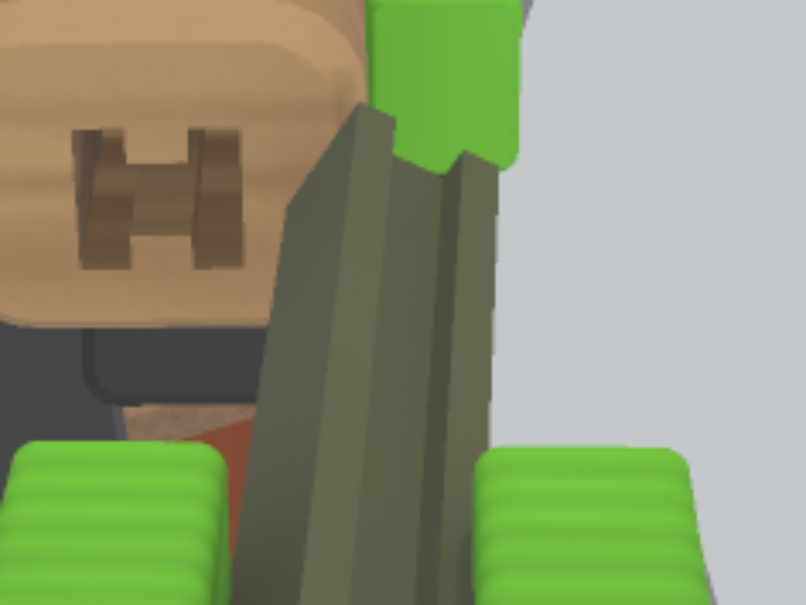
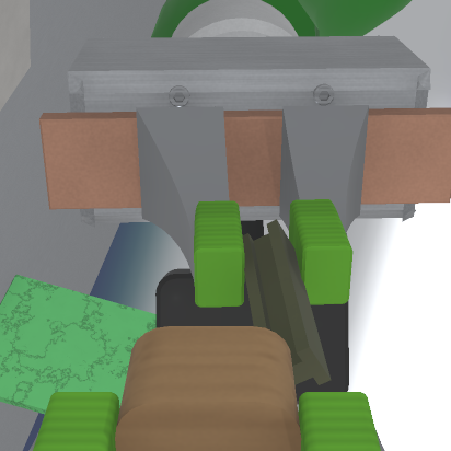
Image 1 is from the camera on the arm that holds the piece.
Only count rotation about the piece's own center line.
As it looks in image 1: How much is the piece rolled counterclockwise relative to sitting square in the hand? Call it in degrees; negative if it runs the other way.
-28
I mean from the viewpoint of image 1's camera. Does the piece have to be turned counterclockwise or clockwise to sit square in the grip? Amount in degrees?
counterclockwise, 28°
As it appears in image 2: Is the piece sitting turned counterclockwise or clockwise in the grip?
counterclockwise
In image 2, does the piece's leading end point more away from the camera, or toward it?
toward
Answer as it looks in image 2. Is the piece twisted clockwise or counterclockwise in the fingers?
counterclockwise
